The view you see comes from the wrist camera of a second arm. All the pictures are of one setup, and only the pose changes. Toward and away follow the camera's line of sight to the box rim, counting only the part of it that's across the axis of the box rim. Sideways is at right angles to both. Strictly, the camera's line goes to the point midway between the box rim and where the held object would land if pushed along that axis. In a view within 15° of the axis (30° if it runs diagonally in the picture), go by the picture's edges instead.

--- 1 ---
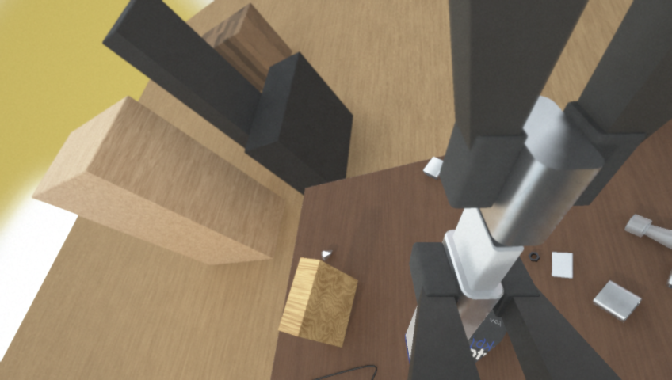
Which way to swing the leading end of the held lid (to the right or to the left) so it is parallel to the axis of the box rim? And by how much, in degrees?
0°
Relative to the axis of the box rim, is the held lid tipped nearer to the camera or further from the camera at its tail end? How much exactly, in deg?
0°
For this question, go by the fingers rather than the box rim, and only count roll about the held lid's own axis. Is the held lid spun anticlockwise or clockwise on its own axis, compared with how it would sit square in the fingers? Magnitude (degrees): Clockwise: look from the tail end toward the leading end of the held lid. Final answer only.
0°
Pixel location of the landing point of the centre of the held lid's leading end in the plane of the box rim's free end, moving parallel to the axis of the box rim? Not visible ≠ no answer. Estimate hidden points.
(495, 219)
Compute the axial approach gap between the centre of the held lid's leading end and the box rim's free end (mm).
6.2 mm

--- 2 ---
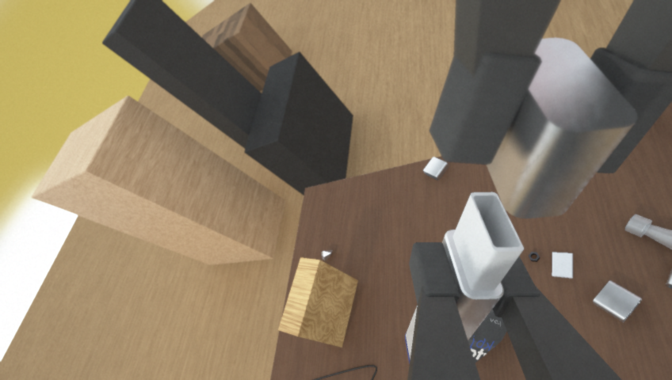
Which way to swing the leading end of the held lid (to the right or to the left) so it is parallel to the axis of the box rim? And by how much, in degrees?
Left, 1°
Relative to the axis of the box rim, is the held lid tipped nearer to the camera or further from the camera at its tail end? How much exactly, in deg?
Nearer, 9°
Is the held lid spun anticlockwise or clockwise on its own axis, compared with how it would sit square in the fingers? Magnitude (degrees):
Anticlockwise, 1°
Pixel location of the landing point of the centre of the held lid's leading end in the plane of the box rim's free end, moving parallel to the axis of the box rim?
(490, 223)
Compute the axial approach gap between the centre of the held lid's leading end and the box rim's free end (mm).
20.2 mm

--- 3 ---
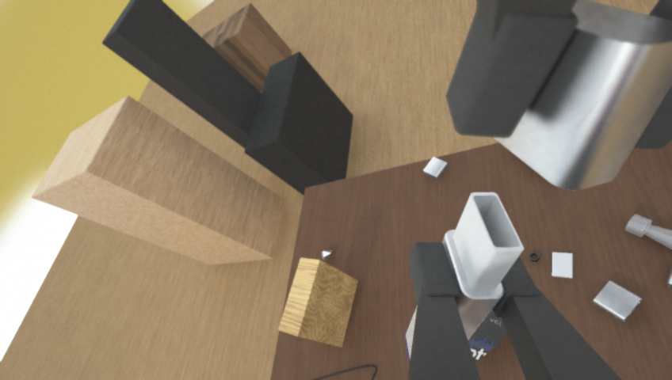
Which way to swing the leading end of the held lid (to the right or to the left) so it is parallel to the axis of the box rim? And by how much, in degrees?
Left, 6°
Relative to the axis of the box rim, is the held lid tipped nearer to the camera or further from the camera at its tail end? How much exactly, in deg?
Further, 2°
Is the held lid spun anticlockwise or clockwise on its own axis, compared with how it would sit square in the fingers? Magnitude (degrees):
Anticlockwise, 19°
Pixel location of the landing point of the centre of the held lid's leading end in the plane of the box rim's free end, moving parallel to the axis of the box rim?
(493, 233)
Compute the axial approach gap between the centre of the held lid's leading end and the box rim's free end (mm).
30.2 mm
